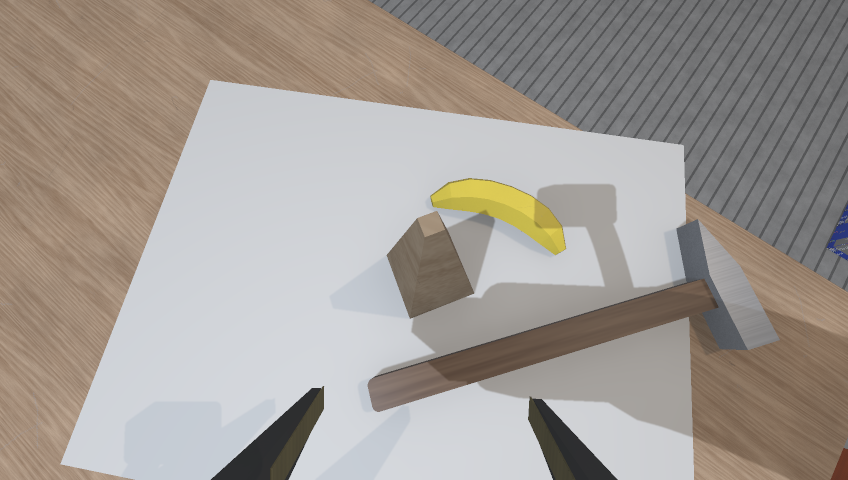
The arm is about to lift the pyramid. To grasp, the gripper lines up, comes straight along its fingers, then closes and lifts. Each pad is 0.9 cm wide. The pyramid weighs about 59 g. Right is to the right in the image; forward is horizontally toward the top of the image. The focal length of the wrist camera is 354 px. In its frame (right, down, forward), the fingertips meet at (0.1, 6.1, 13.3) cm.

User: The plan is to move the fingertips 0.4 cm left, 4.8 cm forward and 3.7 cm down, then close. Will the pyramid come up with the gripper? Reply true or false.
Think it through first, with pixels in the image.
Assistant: Open fingertips: (344, 285) and (494, 292)
Their height above the table: 6.1 cm
Way in: clear.
The fingers overlap it by 0.3 cm from their tips.
They meet a corner or a slope.
That's too steep for friction to hold.
Answer: false

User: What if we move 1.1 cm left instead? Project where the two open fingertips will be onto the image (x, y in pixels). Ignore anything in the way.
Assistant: (294, 397) and (498, 407)

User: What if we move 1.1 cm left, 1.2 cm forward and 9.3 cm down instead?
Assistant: (349, 354) and (469, 360)
